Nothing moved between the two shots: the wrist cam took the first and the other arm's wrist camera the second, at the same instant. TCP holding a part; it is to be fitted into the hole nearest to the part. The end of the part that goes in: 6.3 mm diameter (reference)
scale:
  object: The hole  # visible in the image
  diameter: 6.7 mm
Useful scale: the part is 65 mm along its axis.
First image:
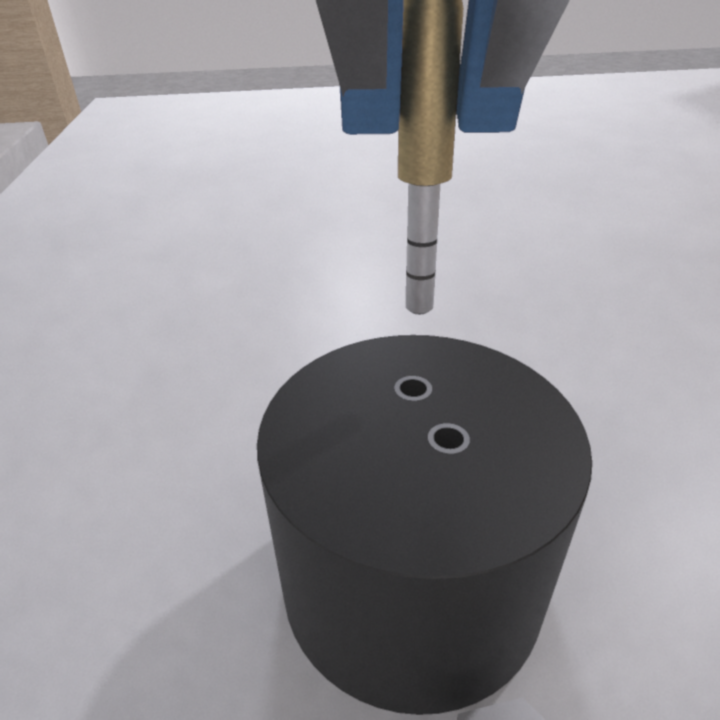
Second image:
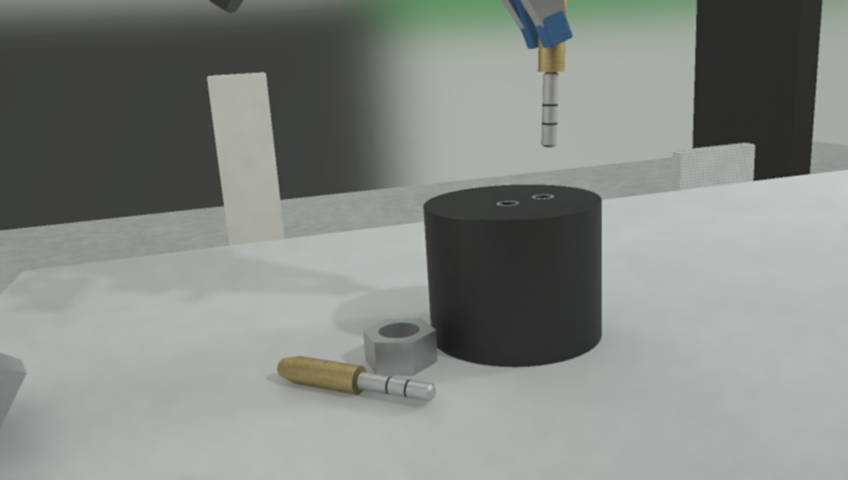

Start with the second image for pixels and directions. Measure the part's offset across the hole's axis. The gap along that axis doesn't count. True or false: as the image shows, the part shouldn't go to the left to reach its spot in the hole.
False
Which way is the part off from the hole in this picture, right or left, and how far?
Right, 2.9 mm
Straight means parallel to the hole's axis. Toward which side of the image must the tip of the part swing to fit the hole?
Right
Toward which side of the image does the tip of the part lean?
Left
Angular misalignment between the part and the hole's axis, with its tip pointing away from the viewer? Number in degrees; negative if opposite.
-1
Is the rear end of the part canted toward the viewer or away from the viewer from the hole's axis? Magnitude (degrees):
Away, 1°
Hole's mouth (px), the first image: (413, 388)
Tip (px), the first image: (419, 309)
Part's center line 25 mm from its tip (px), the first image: (423, 201)
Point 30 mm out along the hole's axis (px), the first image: (418, 280)
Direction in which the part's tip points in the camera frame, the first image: [0.02, 0.82, 0.57]
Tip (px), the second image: (548, 146)
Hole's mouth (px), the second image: (542, 196)
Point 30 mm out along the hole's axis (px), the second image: (541, 124)
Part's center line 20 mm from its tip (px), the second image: (550, 97)
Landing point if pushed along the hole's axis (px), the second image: (549, 196)
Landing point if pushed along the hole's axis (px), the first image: (415, 380)
